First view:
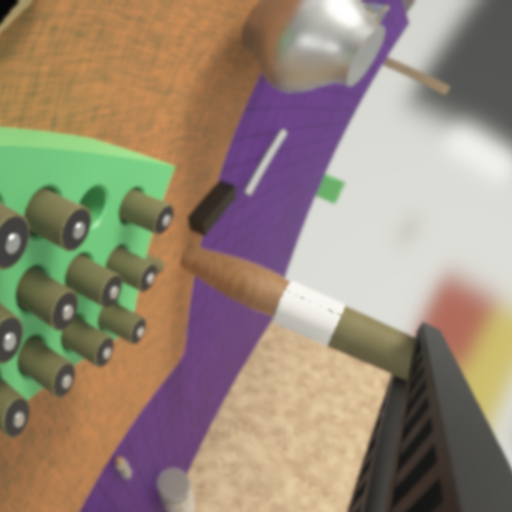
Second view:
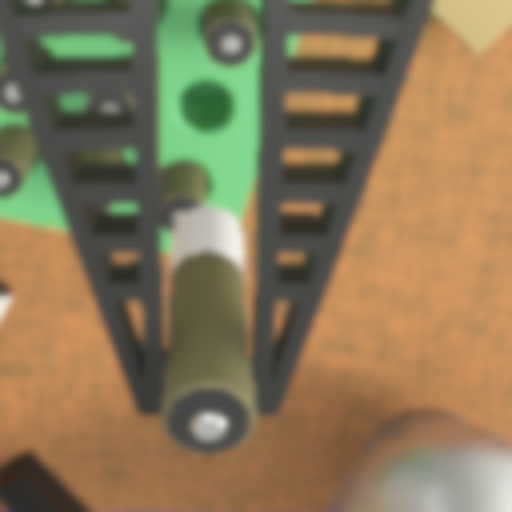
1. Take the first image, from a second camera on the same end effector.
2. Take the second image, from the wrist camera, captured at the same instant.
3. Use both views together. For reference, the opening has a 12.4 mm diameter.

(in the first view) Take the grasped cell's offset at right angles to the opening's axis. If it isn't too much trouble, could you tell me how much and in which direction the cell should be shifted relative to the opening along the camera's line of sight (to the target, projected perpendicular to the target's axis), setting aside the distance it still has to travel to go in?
3.5 mm away from the camera
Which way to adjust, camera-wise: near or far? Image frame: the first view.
Far.
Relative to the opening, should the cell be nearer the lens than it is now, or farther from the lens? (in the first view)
Farther
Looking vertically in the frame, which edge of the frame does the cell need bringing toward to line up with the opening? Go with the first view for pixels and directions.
The top edge
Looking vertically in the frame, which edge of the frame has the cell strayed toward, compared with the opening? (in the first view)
The bottom edge
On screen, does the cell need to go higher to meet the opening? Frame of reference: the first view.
Yes
